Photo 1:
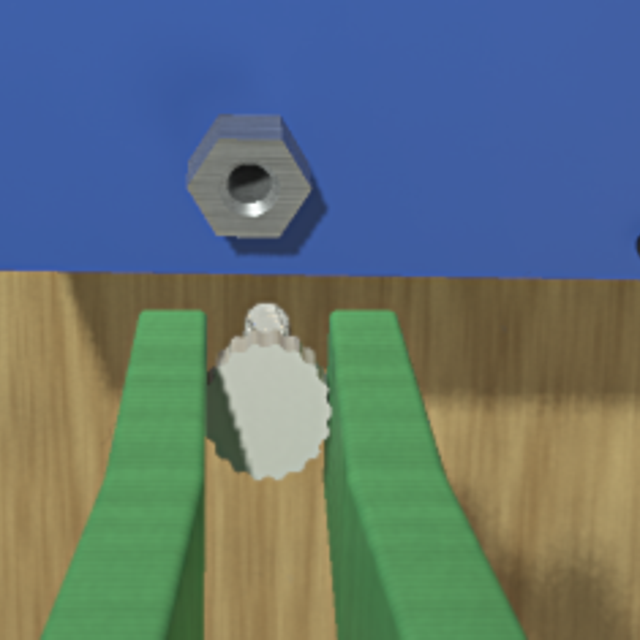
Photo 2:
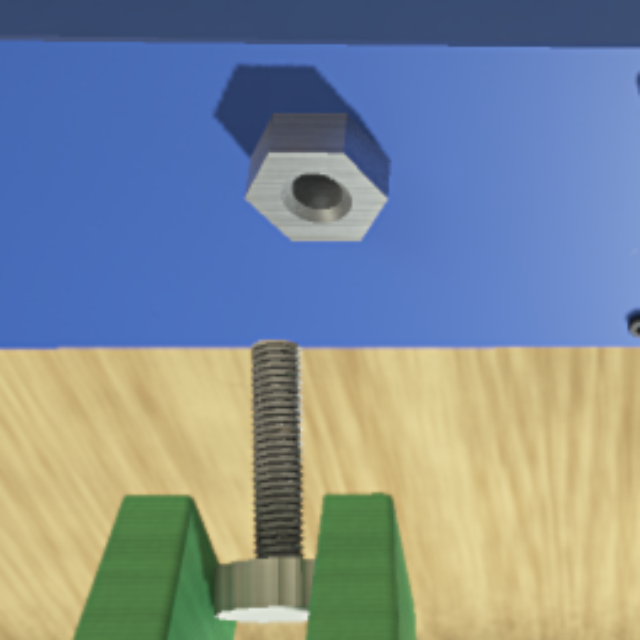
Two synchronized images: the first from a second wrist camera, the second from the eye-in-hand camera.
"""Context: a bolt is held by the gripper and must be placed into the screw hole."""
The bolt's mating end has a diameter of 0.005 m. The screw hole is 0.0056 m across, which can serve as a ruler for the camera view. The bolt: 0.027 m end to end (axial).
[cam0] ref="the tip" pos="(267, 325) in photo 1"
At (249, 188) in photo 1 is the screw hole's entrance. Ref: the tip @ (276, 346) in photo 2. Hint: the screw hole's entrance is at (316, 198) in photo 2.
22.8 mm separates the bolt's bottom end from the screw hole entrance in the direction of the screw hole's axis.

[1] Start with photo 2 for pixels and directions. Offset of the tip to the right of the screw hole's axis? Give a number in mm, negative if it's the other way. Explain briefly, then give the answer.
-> Tip at (276, 346), screw hole at (316, 198)
Gap along the axis ≈ 22.8 mm
Pushed straight in, it lands at (296, 179)
Its miss has a component of 22.0 px left
Scale that way ≈ 9.55 px/mm
Offset = 22.0 / 9.55 = 2.3 mm
=> -2.3
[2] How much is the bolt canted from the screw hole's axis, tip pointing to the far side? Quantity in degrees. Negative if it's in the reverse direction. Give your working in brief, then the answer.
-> If it were straight, the bolt would be seen about 53° from end-on
It's seen about 72° from end-on
Its rear end leans 72 - 53 = 19° to the far side, so its tip points to the near side
=> -19
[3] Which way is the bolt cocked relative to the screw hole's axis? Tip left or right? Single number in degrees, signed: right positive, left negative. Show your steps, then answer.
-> Tip at (276, 346)
20 mm back along its center line: (279, 543)
If it were straight, that would be at (255, 518)
The difference has a component of 26.0 px right
At about 10.93 px/mm, that's 26.0 / 10.93 = 2.4 mm
Its rear end leans asin(2.4 / 20) = 7° that way, so its tip points left
=> -7
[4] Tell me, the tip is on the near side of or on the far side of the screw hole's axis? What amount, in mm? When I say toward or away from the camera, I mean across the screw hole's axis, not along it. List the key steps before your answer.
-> Photo 2: tip at (276, 346), screw hole at (316, 198)
Photo 1: tip at (267, 325), screw hole at (249, 188)
Let g be the gap along the axis, d the offset away from photo 2's camera, and s the offset to the right in photo 2
s ≈ -2.3 mm
In photo 2 it looks 15.0 mm out along the axis: 0.73 g + 0.68 d + 0.01 s = 15.0
In photo 1 it looks 14.4 mm out along the axis: 0.52 g - 0.82 d - 0.25 s = 14.4
Solving: g = 22.8 mm, d = -2.4 mm
=> Near side, 2.4 mm
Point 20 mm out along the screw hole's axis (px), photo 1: (252, 287)
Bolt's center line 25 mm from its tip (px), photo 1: (266, 404)
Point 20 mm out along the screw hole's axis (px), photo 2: (300, 342)
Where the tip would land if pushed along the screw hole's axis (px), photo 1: (262, 209)
